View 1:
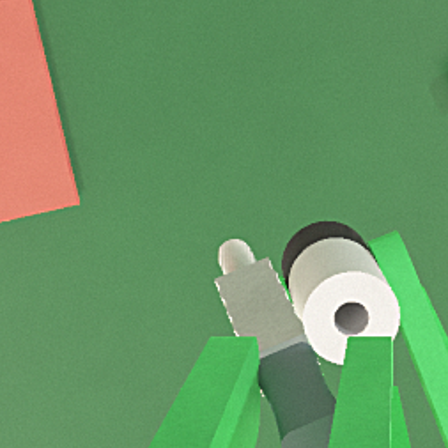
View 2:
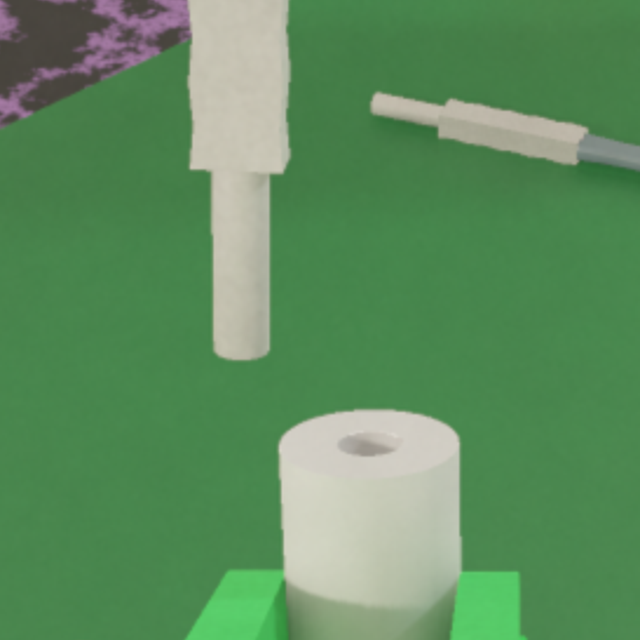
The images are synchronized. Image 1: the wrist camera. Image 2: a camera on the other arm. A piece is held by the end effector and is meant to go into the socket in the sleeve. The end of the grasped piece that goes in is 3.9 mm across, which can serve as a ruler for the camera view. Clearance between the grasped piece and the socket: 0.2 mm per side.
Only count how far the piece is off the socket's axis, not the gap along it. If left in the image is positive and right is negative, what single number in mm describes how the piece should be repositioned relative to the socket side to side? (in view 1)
-10 mm

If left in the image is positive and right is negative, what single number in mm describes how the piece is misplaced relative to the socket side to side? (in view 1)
+10 mm

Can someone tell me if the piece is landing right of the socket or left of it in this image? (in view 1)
It's landing left of it.

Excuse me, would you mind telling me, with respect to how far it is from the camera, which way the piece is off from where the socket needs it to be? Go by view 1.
Too near the camera

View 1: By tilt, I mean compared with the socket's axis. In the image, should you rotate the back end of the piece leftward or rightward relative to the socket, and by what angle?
Leftward, 2°

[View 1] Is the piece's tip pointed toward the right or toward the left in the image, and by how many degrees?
Toward the left, 2°

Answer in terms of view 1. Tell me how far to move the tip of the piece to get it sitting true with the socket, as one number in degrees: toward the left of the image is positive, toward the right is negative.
-2°
